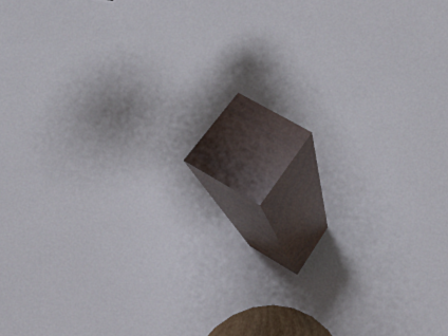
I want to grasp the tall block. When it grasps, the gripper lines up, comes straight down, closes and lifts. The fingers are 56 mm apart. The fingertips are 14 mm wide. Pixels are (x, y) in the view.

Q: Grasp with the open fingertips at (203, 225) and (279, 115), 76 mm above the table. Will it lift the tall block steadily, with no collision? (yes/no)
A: yes
